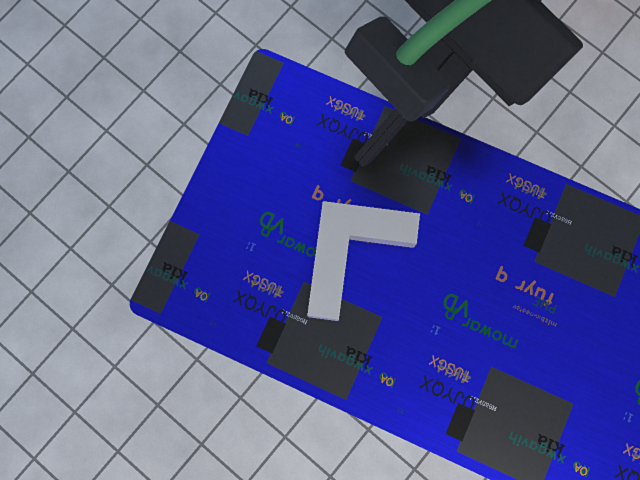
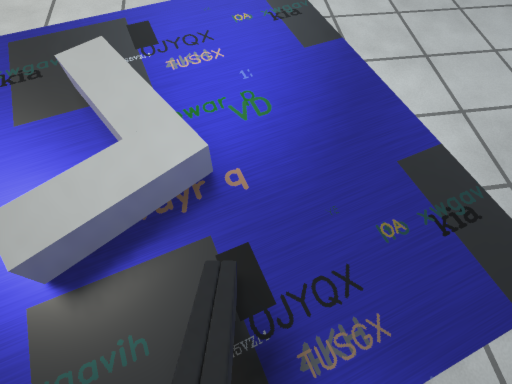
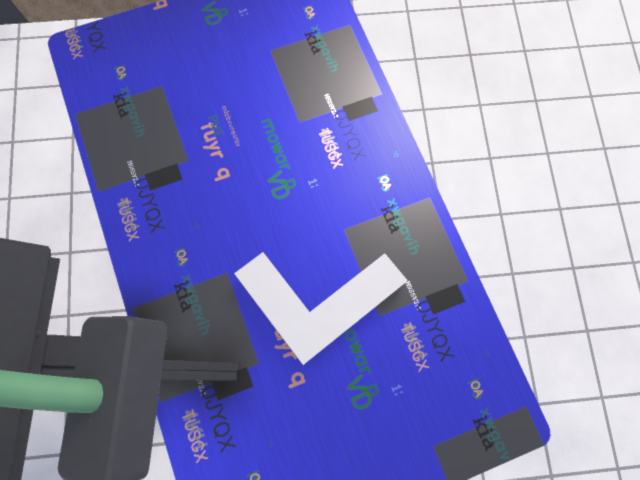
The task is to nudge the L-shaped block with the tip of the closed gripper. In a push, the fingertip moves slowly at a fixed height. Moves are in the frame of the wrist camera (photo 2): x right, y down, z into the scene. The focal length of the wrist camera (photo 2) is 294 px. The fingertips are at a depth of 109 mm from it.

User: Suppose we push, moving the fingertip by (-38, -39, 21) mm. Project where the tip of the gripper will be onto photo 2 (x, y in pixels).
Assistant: (142, 173)

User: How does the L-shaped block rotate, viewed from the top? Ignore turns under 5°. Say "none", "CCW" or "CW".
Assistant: none

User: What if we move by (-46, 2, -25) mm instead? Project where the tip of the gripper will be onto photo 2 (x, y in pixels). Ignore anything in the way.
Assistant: (48, 307)

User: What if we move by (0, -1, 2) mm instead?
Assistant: (222, 271)

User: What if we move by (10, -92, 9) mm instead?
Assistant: (247, 39)

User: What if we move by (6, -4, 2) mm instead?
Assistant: (237, 262)

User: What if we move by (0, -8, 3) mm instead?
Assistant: (222, 253)
